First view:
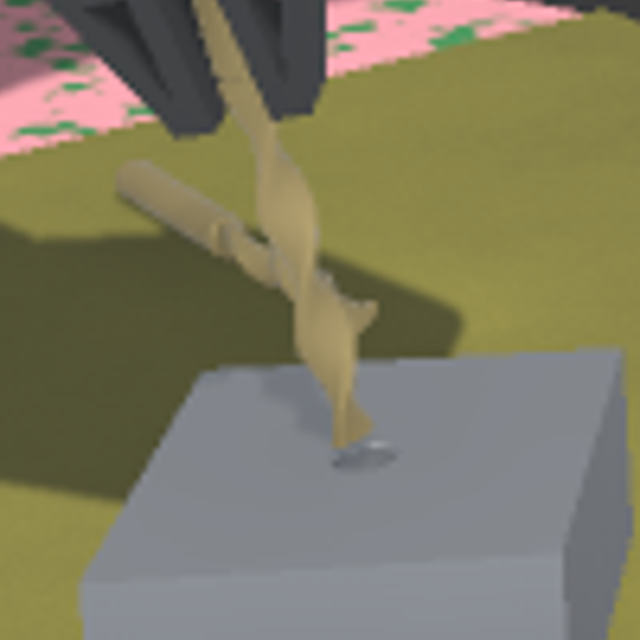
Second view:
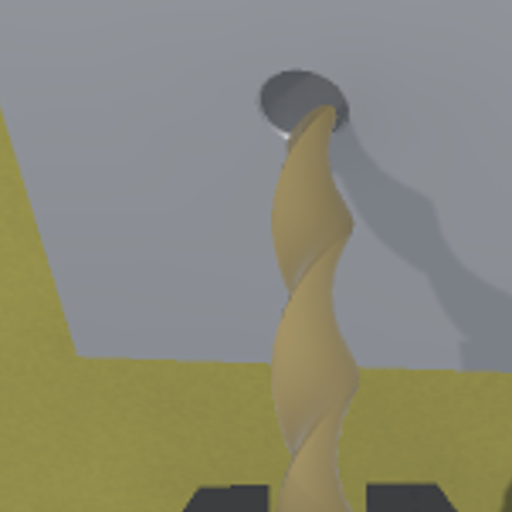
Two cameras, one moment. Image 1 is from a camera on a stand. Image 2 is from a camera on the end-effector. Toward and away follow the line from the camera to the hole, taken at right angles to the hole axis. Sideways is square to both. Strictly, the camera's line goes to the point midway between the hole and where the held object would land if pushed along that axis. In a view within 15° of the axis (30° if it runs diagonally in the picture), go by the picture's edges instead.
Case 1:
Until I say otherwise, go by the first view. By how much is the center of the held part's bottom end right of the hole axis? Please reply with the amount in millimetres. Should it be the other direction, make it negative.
-1

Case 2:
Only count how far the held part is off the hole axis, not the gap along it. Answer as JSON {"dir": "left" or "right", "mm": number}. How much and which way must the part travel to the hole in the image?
{"dir": "right", "mm": 1}

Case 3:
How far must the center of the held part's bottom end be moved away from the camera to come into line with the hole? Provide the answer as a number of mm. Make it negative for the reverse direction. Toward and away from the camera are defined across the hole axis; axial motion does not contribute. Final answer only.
-1

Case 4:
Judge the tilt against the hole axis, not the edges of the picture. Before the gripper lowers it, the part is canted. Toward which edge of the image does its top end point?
Left

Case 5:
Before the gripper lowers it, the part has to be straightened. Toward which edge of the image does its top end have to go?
Right

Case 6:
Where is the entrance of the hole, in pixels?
(364, 458)

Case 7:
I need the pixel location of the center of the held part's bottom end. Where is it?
(353, 437)

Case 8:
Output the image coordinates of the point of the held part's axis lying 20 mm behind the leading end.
(296, 246)

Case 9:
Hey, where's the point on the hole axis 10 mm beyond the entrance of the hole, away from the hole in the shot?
(356, 361)

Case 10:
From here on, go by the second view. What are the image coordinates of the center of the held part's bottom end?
(311, 132)

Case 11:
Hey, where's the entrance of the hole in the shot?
(303, 107)

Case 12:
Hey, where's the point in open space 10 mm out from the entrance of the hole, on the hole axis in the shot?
(273, 208)

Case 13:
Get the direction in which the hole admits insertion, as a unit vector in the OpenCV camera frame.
[0.19, -0.71, 0.67]

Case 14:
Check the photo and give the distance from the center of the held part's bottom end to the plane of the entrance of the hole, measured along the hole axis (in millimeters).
2

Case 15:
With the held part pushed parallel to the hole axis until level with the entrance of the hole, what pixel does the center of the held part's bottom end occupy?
(317, 112)

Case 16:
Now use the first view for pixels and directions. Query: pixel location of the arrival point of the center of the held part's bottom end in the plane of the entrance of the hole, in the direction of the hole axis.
(355, 457)
